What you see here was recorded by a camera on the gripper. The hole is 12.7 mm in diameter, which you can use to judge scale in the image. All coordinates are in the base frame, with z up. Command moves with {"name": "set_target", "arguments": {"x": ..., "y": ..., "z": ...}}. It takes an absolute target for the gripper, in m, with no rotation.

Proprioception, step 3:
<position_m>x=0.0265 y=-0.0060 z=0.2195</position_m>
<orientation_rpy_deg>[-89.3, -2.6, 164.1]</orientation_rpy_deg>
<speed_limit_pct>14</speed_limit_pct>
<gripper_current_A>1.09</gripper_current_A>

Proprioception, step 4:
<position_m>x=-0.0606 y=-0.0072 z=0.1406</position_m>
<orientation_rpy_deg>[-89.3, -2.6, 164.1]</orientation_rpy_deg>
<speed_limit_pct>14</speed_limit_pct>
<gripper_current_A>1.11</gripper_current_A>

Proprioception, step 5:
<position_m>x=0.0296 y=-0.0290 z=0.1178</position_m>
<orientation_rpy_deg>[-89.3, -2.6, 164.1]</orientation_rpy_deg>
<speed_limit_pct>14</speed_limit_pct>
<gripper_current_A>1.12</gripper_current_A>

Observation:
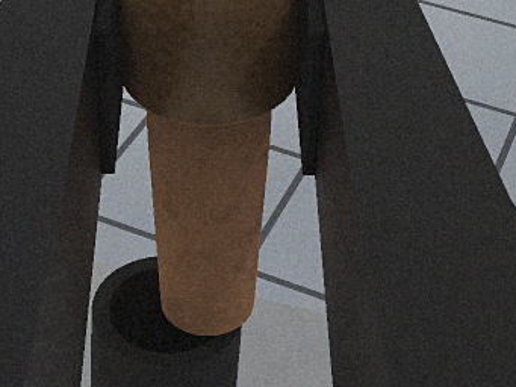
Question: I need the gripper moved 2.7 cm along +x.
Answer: {"name": "set_target", "arguments": {"x": 0.0566, "y": -0.0290, "z": 0.1178}}

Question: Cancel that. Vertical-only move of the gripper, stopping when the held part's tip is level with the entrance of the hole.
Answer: {"name": "set_target", "arguments": {"x": 0.0296, "y": -0.0290, "z": 0.1161}}

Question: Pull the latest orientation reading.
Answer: [-89.3, -2.6, 164.1]

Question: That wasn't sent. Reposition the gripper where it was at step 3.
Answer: {"name": "set_target", "arguments": {"x": 0.0265, "y": -0.0060, "z": 0.2195}}
